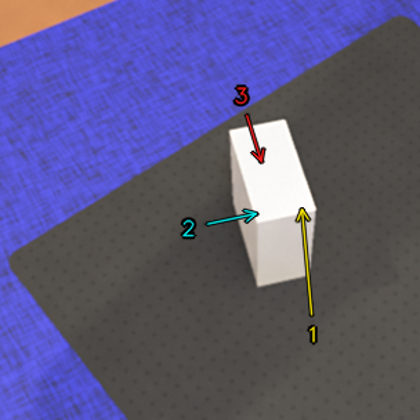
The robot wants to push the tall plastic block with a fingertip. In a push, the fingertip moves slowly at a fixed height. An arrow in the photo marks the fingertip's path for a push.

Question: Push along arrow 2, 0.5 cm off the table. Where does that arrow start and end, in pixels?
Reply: From [207, 224] to [256, 213]

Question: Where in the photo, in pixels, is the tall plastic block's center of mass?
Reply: [270, 205]

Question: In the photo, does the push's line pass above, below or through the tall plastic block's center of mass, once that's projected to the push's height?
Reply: Above it

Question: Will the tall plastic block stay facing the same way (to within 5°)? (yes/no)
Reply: no
